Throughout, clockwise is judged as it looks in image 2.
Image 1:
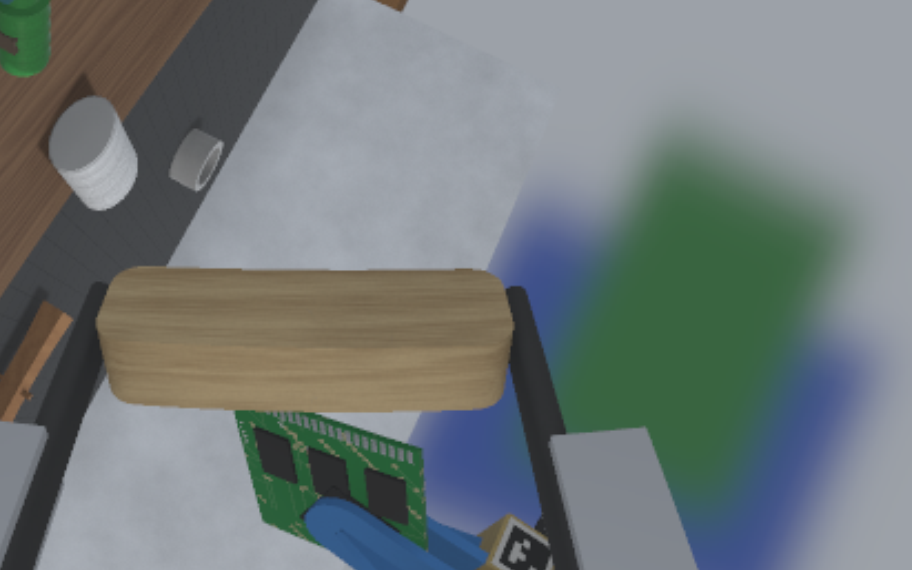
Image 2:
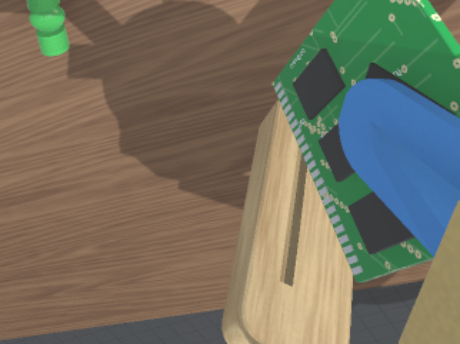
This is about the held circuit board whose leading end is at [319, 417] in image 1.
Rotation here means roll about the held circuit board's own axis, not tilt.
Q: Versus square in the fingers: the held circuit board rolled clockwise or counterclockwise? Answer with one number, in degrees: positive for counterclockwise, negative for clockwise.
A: 5
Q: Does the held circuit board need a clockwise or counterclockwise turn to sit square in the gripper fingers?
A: clockwise
